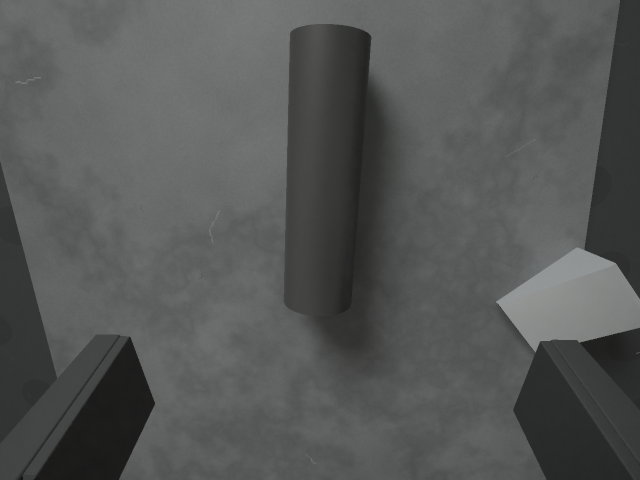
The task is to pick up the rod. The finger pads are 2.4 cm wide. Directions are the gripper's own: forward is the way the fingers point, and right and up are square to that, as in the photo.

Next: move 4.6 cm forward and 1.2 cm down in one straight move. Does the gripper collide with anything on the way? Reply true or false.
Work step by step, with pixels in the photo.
Path of the gripper's tip: [331, 373] to [331, 294]
Height above the table: 8.0 cm to 3.3 cm
Nothing is in the way.
Answer: false

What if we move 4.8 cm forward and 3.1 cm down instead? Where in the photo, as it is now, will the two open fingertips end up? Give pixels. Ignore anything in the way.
[217, 327] and [445, 330]

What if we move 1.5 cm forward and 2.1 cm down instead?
[183, 378] and [482, 382]

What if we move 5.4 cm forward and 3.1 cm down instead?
[222, 317] and [442, 319]

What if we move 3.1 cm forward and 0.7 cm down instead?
[193, 307] and [472, 310]
